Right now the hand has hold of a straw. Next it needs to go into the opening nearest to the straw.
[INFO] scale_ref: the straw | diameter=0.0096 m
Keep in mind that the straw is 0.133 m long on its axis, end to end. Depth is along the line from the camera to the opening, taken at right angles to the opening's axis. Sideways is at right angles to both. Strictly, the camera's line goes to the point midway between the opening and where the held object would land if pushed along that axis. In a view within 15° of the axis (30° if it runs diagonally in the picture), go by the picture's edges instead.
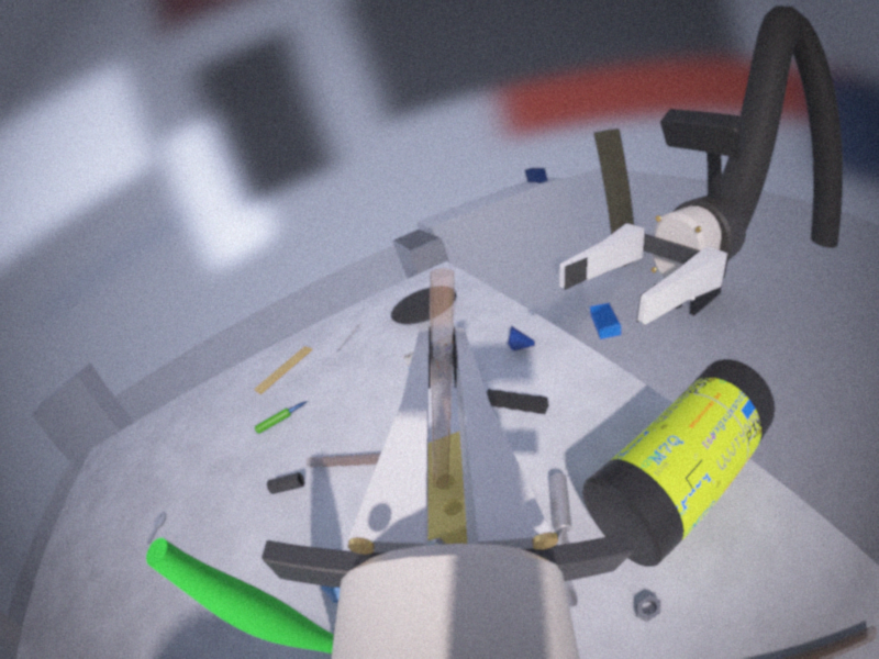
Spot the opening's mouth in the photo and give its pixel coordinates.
(445, 481)

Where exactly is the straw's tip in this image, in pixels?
(440, 482)

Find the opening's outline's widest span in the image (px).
19

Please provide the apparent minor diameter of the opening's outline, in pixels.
15

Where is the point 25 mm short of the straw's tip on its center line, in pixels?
(440, 457)

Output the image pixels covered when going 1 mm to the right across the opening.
1.6

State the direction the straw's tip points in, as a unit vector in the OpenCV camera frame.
[0.00, 0.86, 0.50]

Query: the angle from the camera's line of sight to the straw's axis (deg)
35

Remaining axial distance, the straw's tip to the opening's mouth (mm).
1.9 mm

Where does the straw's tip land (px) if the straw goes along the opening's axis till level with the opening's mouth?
(441, 484)

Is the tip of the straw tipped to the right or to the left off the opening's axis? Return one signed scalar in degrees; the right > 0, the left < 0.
-17

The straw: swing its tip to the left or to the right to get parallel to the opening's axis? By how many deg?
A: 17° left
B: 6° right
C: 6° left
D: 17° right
D
